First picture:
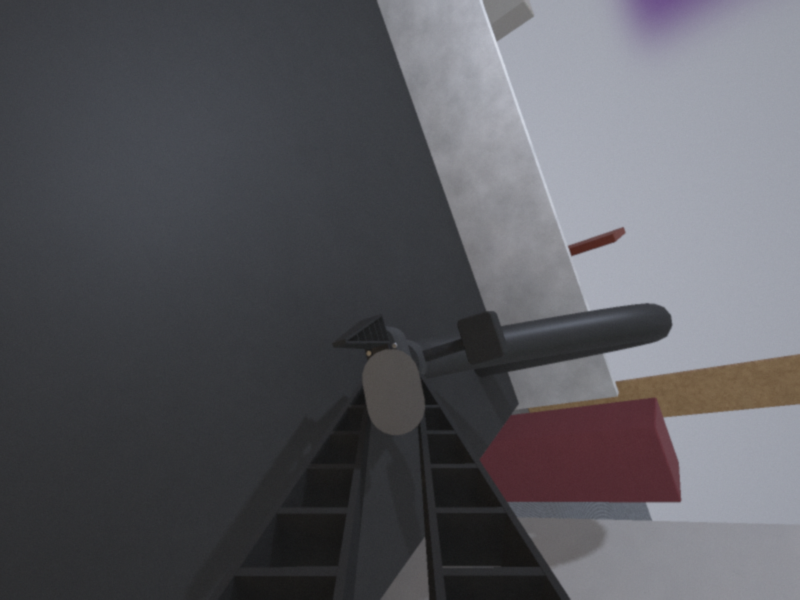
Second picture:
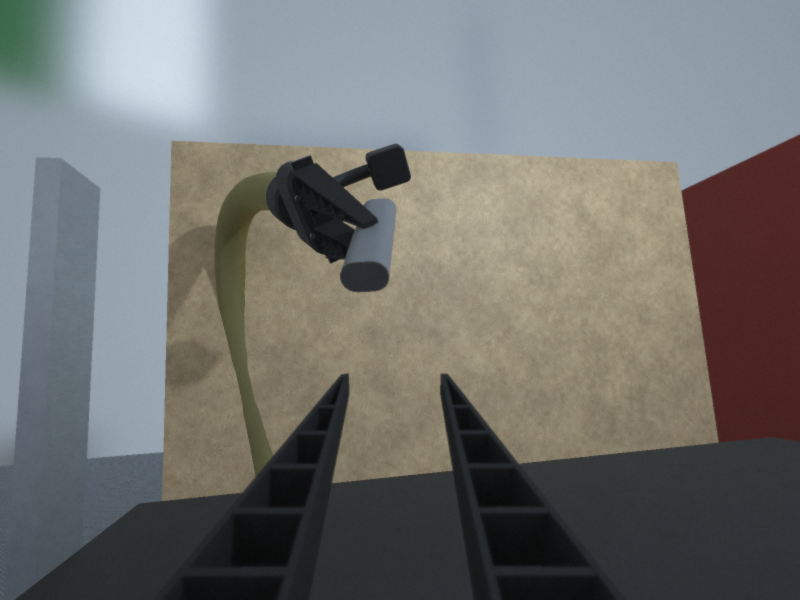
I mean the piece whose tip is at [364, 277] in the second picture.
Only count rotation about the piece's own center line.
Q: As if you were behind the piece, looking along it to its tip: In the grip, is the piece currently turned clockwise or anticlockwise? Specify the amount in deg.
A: Anticlockwise, 12°

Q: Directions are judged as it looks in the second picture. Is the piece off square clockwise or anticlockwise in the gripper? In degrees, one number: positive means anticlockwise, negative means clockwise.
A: -12

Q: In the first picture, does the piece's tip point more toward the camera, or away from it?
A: Away

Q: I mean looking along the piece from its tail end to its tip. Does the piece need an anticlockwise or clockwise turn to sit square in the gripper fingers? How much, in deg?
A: Clockwise, 12°

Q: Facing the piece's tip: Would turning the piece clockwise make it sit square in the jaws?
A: No
